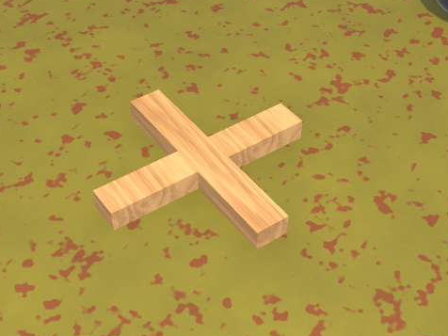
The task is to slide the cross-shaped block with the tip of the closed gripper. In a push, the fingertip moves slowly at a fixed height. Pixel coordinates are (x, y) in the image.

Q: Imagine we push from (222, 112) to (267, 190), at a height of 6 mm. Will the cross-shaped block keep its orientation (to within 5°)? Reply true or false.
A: false
